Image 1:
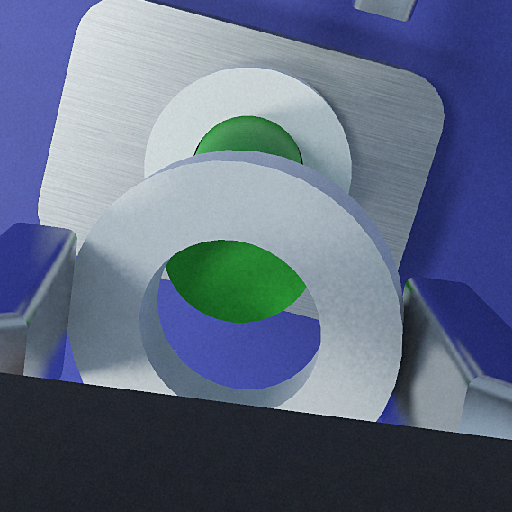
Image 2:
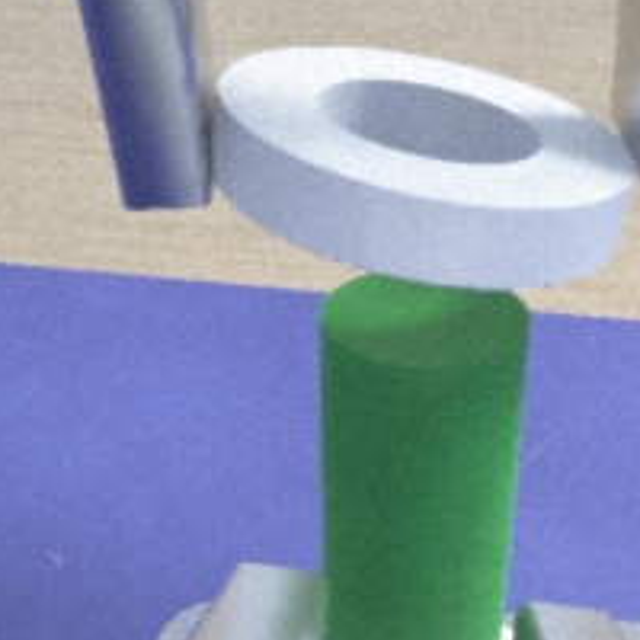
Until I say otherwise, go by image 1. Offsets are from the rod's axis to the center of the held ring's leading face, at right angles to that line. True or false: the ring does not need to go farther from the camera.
True

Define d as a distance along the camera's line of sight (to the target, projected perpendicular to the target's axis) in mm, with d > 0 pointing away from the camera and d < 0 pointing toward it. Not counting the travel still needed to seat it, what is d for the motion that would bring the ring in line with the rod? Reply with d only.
-4.7

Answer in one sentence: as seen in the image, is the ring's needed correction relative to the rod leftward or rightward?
Its needed correction is leftward.

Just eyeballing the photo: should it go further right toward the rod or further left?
It should go further left.

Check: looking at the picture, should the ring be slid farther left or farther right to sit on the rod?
Farther left

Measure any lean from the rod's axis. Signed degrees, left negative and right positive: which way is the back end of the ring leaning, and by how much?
-10°

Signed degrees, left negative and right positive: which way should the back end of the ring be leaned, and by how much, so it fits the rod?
+10°

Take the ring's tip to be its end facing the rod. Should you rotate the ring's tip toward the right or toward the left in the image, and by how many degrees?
Toward the left, 10°
